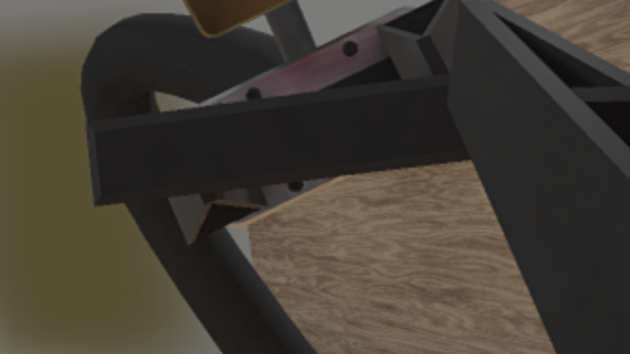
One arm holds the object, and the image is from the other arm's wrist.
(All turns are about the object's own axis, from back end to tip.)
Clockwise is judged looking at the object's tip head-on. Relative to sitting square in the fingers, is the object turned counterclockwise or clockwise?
Clockwise
